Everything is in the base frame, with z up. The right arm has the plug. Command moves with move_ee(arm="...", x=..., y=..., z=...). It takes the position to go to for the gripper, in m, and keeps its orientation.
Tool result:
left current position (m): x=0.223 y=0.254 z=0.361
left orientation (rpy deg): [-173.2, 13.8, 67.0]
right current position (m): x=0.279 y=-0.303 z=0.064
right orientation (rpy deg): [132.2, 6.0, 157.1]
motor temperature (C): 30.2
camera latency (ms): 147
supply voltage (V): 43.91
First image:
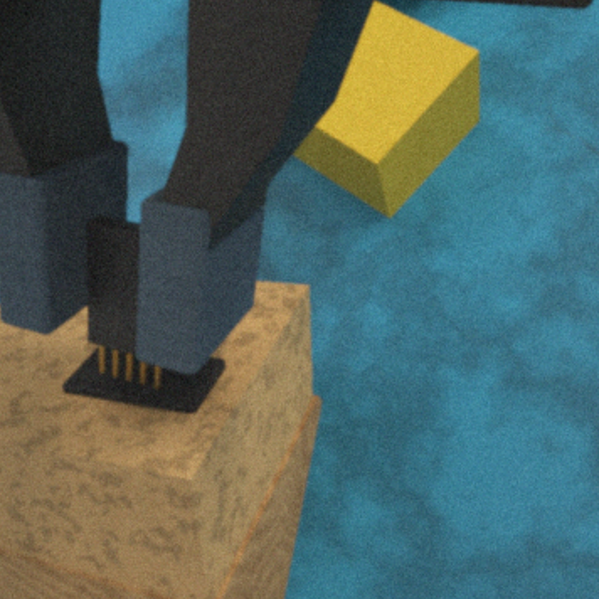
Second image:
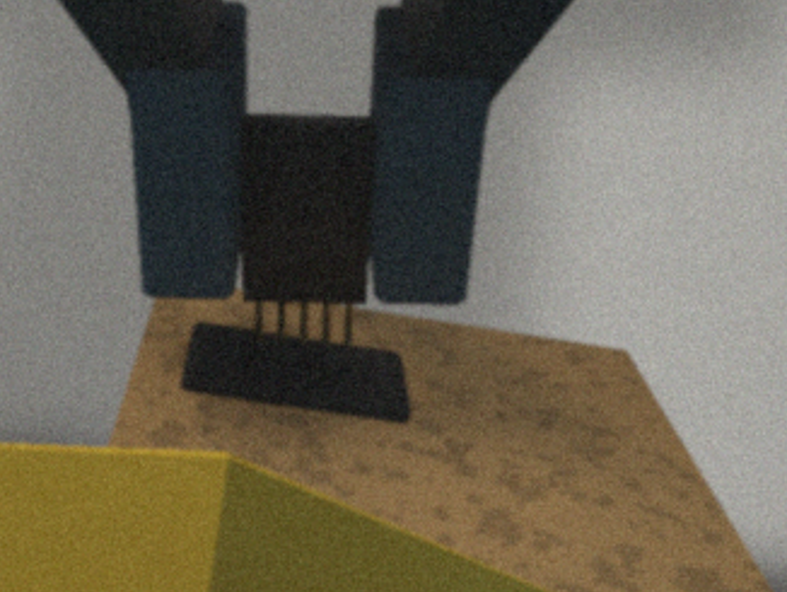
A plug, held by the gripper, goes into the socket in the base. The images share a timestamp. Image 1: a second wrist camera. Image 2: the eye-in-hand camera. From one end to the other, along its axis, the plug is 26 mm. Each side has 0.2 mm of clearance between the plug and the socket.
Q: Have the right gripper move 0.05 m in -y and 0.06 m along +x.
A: move_ee(arm="right", x=0.339, y=-0.353, z=0.064)
